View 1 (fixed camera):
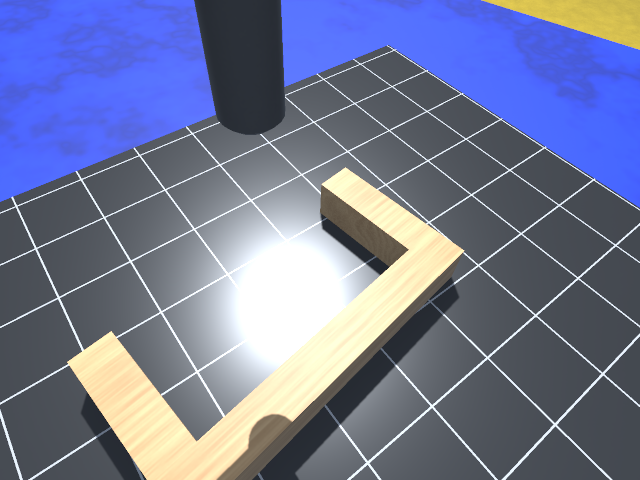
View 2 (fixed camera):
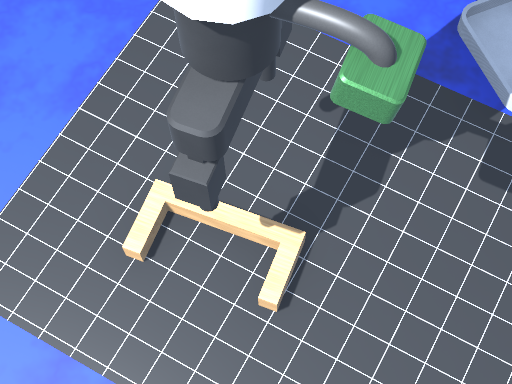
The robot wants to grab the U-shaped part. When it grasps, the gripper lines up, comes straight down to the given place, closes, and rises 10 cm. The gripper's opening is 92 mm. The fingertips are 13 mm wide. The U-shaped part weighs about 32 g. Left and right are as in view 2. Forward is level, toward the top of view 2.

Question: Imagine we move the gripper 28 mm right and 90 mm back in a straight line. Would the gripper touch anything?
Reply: No.
